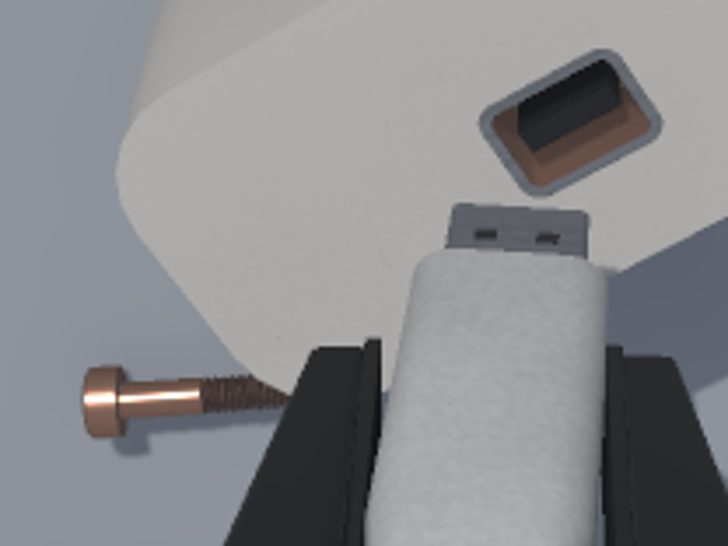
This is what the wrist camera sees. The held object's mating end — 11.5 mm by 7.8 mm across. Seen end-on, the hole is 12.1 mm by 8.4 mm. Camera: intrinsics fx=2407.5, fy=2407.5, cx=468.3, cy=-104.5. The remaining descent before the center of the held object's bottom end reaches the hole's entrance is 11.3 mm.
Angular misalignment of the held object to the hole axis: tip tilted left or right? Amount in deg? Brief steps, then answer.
Tip at [519, 245]
30 mm back along its center line: [490, 471]
If it were straight, that would be at [525, 469]
The difference has a component of 34.6 px left
At about 13.83 px/mm, that's 34.6 / 13.83 = 2.5 mm
Its back end leans asin(2.5 / 30) = 5° that way, so its tip points right
So: 5° right

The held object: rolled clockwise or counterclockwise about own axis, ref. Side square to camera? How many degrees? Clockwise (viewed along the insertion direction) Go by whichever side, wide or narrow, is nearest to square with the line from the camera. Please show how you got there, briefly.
Across its tip, its midline runs from [451, 240] to [588, 249]
Square to the camera, that would run from [451, 236] to [587, 254]
So it's rolled about 5° counterclockwise
So: 5° counterclockwise

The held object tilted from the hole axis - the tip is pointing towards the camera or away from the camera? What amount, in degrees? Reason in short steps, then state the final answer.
If it were straight, the held object would be seen about 32° from end-on
It's seen about 33° from end-on
Its back end leans 33 - 32 = 1° away from the camera, so its tip points towards the camera
So: 1° towards

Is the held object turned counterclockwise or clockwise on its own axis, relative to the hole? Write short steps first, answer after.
Across its tip, its midline runs from [451, 240] to [588, 249]
Matched to the hole, that would run from [461, 272] to [578, 217]
So it's rolled about 33° clockwise
So: Clockwise

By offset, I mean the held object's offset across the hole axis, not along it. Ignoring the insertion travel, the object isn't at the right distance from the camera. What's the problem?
It's too far from the camera.

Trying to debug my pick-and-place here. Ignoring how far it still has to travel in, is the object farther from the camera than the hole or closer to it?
Farther
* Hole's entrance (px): [570, 124]
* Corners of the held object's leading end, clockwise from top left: [452, 200], [589, 209], [586, 288], [450, 279]
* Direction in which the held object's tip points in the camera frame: [0.09, -0.41, 0.91]
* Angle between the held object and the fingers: 4°
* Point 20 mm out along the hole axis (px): [578, 248]
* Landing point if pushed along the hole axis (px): [517, 175]
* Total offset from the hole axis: 6.9 mm
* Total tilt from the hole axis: 5°
